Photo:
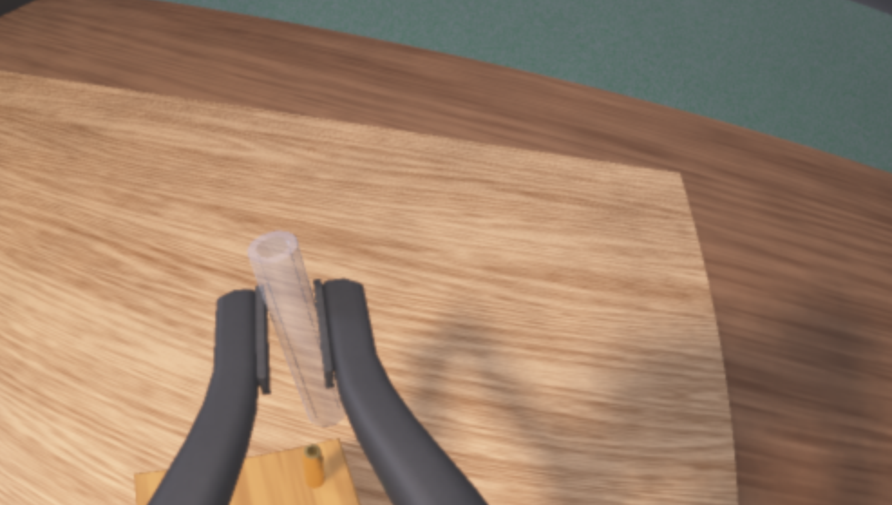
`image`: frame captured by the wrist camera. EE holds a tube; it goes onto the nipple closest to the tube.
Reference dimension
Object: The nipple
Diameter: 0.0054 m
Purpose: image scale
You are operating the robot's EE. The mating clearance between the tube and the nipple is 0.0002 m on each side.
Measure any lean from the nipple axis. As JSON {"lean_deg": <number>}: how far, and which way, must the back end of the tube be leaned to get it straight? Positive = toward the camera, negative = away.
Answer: {"lean_deg": 7}
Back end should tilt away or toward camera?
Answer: toward
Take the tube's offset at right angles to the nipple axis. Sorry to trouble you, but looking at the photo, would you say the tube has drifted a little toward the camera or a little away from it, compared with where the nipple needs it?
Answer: away
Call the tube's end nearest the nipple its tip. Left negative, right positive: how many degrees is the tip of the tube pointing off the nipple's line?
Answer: 9°
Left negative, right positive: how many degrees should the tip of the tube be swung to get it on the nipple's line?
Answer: -9°
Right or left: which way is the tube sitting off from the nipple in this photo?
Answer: right
